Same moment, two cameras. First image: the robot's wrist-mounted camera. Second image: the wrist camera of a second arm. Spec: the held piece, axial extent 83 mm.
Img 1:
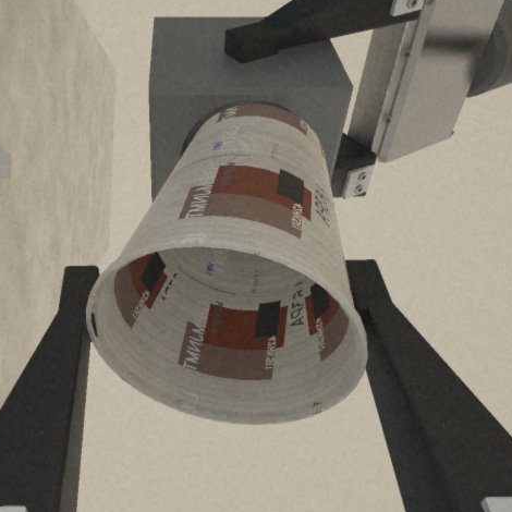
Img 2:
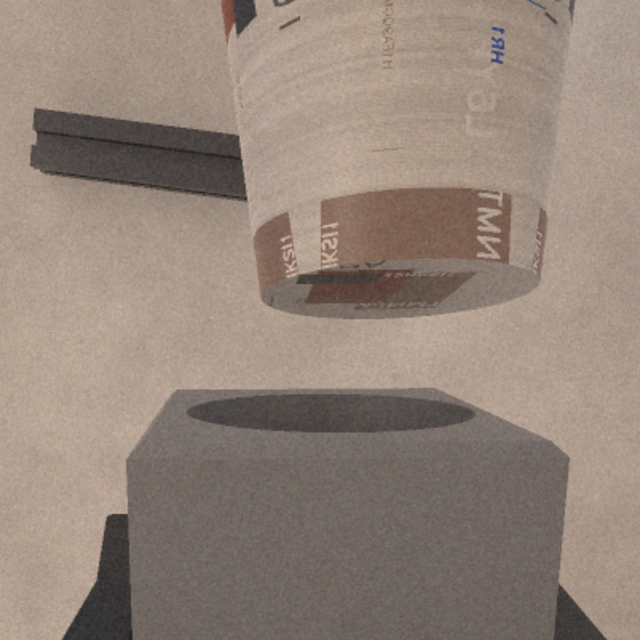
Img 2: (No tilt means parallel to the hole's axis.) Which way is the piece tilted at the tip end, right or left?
Right
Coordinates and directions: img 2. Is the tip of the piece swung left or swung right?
It's swung right.
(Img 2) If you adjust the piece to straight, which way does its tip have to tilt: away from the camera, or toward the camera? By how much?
Away from the camera, 12 degrees
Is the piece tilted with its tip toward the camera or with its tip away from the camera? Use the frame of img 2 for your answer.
It's tilted 12° with its tip toward the camera.
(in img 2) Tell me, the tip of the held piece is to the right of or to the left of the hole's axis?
right
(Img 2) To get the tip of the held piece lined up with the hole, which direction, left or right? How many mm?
left, 11.6 mm
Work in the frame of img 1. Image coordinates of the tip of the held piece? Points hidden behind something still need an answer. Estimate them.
(255, 165)
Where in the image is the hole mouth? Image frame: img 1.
(245, 160)
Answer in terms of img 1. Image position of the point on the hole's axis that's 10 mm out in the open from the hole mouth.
(248, 174)
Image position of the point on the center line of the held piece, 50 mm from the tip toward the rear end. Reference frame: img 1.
(236, 260)
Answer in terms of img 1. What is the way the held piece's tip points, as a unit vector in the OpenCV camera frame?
[0.23, -0.68, 0.70]
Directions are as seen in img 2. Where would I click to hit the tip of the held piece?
(395, 293)
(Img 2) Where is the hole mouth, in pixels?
(328, 410)
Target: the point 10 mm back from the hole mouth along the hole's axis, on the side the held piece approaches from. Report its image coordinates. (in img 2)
(329, 355)
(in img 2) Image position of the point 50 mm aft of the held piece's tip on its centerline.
(393, 11)
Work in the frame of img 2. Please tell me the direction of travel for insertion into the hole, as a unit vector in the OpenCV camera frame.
[0.01, 0.97, 0.23]
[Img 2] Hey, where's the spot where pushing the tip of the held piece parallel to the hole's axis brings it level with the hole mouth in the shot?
(391, 409)
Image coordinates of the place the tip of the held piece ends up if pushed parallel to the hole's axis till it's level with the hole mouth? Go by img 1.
(249, 134)
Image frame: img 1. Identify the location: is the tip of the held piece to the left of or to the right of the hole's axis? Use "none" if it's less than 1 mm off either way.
right
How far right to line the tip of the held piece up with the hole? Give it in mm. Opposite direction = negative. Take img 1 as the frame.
-3.1
